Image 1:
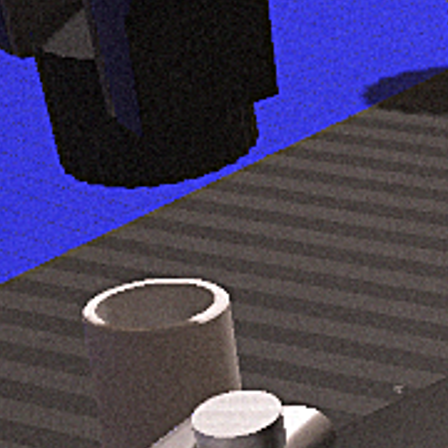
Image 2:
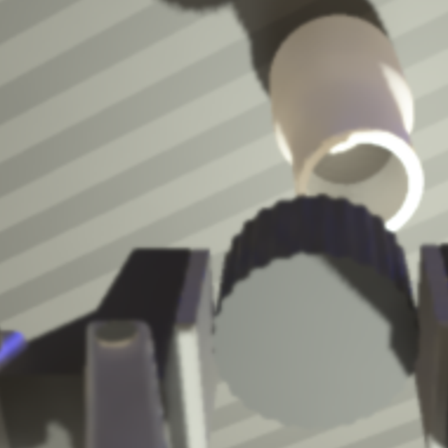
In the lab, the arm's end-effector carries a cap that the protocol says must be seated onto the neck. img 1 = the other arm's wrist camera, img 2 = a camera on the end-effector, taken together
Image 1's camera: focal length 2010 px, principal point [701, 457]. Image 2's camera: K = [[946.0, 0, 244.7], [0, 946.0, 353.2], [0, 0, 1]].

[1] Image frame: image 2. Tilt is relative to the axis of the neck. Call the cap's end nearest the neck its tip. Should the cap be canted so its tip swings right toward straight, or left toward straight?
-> Left
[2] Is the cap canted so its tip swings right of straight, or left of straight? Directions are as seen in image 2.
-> Right
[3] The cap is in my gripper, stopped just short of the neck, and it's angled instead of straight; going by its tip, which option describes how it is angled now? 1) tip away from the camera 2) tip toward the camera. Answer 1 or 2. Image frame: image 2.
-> 1
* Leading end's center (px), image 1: [160, 146]
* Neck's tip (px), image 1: [155, 303]
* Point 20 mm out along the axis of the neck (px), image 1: [136, 176]
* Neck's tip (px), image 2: [358, 189]
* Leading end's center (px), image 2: [314, 279]
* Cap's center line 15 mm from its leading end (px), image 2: [314, 332]
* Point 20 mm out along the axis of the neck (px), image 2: [372, 251]
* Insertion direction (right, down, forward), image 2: [-0.01, -0.61, 0.79]
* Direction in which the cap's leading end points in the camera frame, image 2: [0.06, -0.54, 0.84]
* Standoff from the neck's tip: 26.7 mm
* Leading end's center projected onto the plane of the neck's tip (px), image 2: [303, 193]
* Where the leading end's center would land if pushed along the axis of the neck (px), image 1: [186, 321]
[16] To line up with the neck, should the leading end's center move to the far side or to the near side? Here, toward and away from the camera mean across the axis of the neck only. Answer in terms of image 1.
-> Far side
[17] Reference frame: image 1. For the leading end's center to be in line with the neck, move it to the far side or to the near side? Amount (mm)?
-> Far side, 8.5 mm
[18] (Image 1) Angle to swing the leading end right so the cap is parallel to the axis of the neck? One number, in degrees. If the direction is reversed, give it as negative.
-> -3
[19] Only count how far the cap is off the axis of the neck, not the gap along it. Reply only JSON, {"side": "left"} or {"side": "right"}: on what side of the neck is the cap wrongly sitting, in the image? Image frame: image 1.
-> {"side": "right"}
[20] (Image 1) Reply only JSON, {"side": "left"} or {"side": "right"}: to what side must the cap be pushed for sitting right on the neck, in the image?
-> {"side": "left"}
